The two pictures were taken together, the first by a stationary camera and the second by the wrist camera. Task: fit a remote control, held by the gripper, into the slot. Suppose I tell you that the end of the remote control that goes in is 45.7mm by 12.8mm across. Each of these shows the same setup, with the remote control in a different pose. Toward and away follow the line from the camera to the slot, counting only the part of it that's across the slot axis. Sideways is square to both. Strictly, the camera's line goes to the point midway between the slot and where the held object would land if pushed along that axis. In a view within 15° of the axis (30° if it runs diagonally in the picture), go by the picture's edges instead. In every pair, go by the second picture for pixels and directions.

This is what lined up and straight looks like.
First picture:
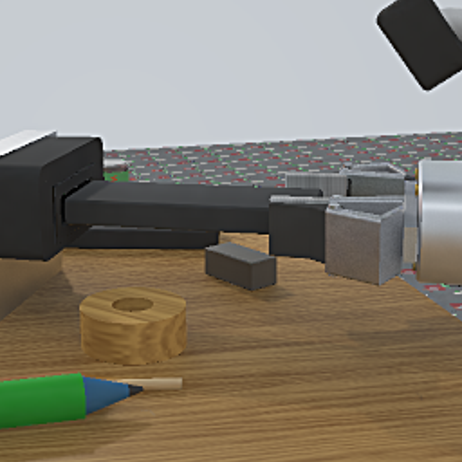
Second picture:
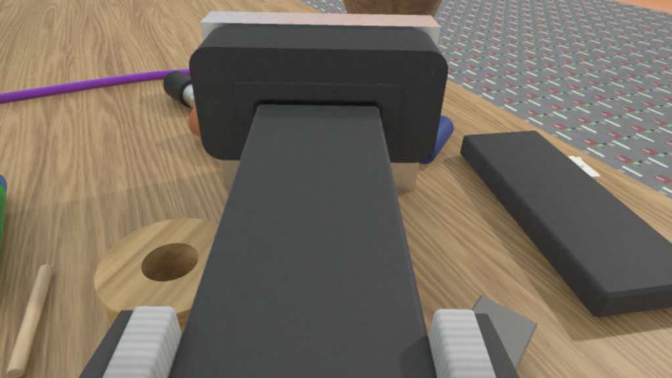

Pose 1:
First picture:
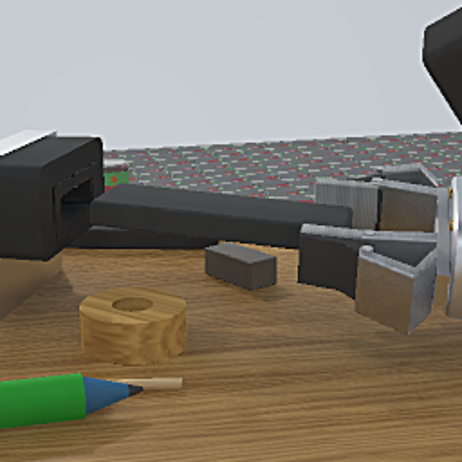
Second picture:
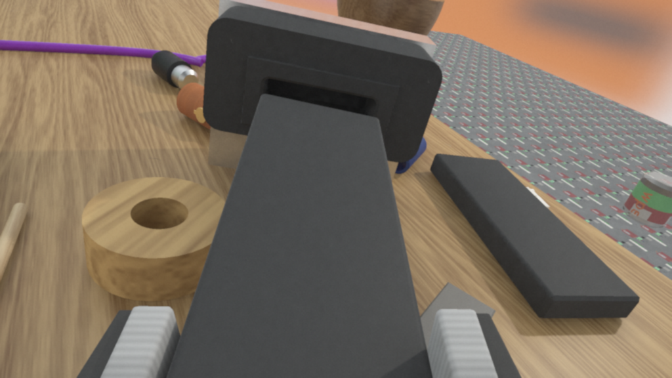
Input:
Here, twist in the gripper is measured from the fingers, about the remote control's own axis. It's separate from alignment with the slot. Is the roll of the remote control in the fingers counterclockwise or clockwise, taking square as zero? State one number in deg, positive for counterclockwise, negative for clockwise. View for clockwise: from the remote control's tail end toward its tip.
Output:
-12

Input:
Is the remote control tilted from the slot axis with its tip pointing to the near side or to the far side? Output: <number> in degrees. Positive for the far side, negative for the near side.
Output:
-3

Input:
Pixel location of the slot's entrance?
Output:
(318, 105)

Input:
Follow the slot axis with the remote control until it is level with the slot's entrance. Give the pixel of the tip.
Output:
(318, 106)

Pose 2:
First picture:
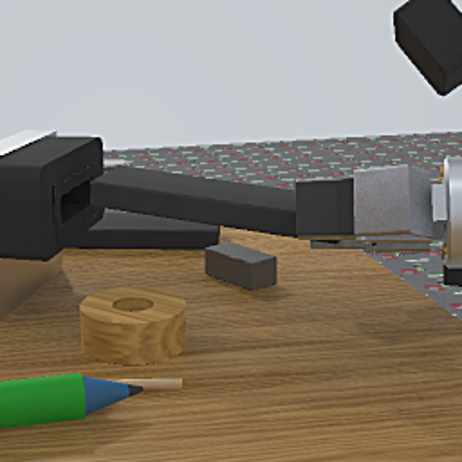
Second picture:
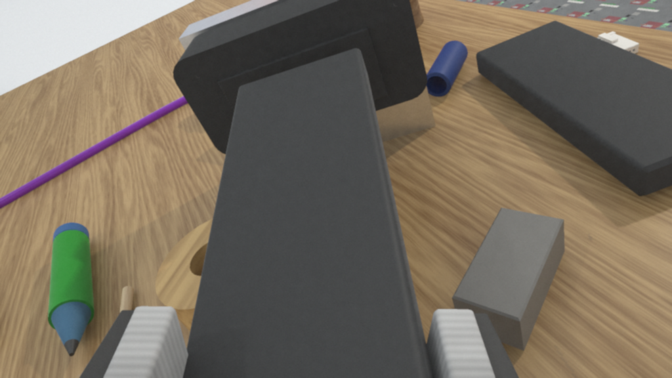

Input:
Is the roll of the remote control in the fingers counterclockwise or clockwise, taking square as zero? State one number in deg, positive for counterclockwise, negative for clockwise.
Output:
+19

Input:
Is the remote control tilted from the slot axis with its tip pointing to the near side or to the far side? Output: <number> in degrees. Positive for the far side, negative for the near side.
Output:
-6

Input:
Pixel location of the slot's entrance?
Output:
(303, 89)

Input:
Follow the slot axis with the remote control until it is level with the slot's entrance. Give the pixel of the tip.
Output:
(304, 67)

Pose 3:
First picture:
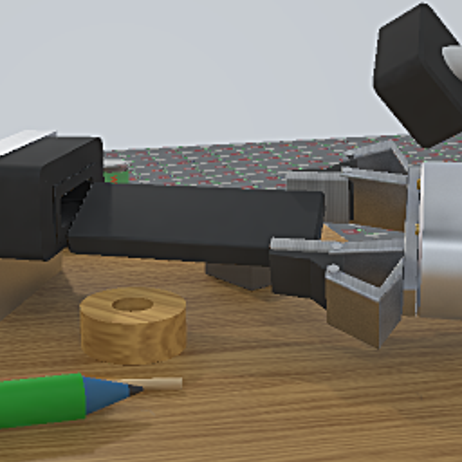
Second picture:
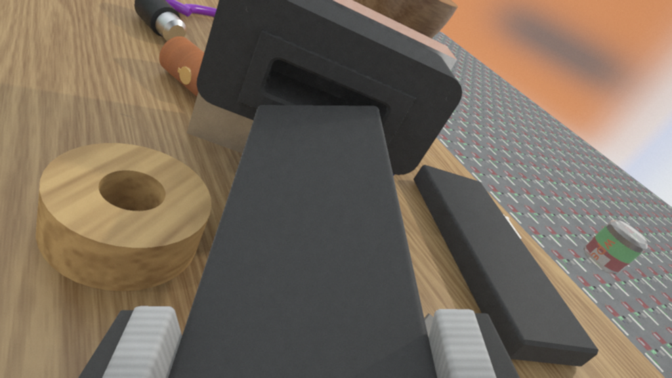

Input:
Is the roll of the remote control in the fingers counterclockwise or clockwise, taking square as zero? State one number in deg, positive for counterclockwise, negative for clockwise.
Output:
0

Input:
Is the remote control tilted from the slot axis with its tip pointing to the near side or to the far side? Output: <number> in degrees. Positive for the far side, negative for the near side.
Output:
0

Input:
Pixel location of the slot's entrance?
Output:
(326, 100)

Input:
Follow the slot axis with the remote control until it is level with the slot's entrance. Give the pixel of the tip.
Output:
(318, 118)

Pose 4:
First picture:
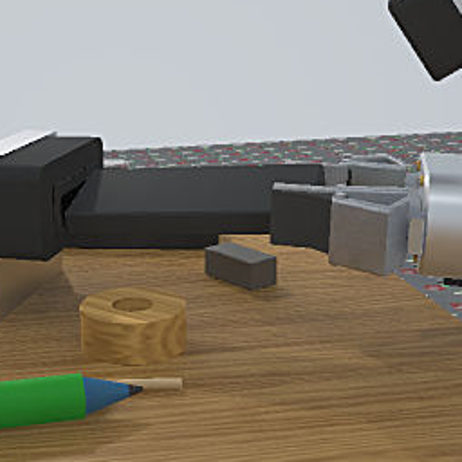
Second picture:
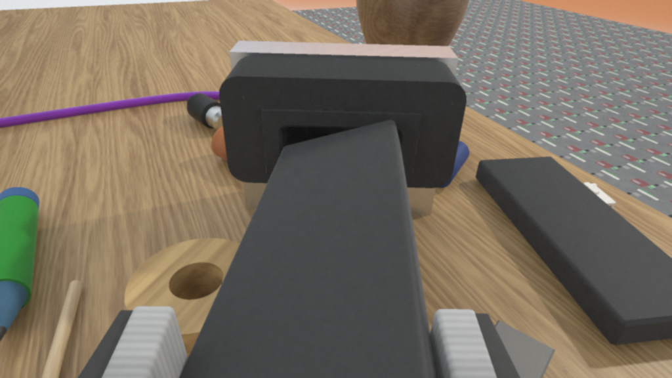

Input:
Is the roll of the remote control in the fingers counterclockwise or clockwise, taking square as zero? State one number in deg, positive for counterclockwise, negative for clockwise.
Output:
+18

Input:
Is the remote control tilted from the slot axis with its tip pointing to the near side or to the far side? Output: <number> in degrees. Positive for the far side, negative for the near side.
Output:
+4

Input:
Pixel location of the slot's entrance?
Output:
(340, 145)

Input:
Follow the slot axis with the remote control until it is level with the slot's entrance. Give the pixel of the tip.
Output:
(341, 145)

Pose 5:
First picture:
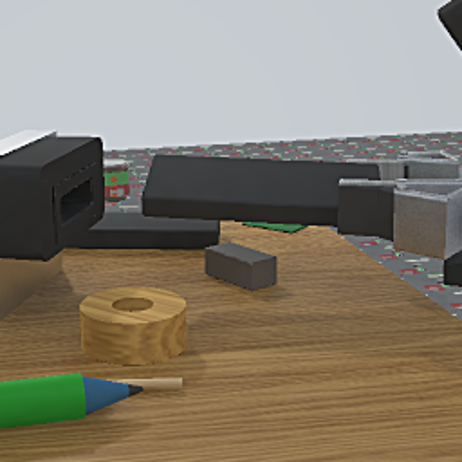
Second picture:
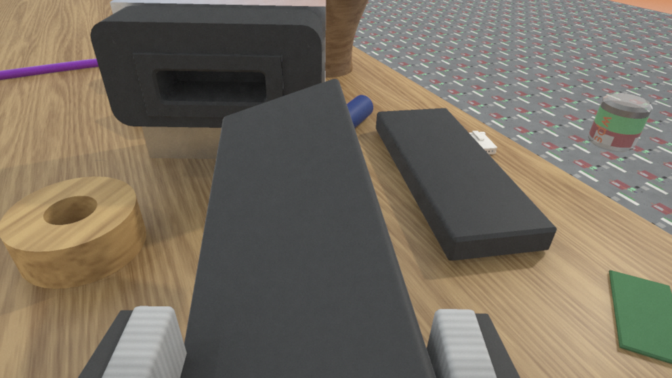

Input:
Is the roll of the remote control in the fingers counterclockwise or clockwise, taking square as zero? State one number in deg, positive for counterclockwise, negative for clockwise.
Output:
+19

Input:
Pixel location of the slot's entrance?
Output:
(211, 87)

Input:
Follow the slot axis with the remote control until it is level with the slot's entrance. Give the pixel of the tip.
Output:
(290, 83)
